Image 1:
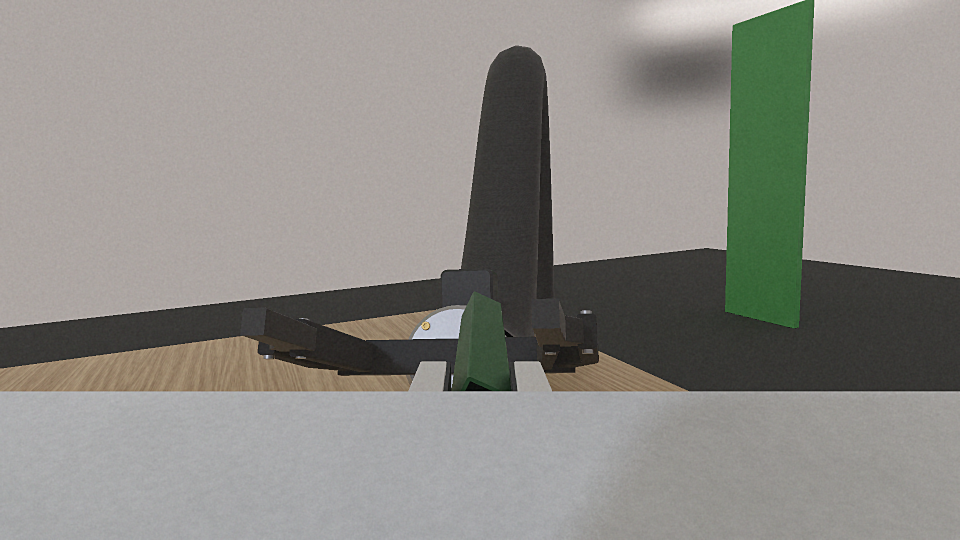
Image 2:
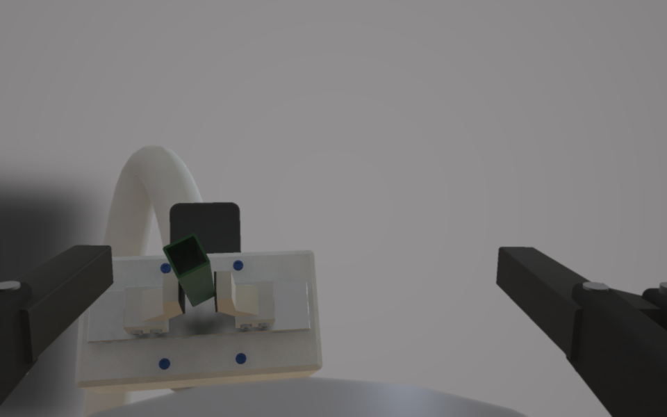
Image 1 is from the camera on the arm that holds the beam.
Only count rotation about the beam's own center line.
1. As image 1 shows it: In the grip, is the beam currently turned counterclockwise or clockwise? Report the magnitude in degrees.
Clockwise, 25°
